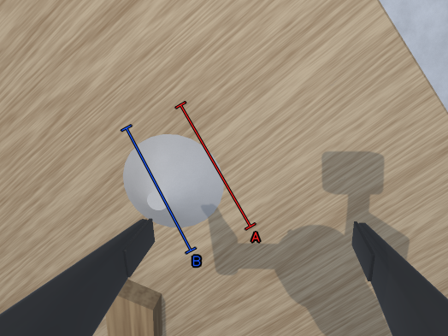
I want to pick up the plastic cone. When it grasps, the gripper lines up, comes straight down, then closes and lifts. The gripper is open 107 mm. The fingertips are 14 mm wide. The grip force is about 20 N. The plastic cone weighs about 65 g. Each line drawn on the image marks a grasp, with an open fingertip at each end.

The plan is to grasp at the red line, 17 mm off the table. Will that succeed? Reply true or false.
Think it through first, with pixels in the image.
Open fingertips: [180, 105] and [250, 226]
Way in: clear.
Between the pads: nothing. They close 13 mm short of it.
Answer: false
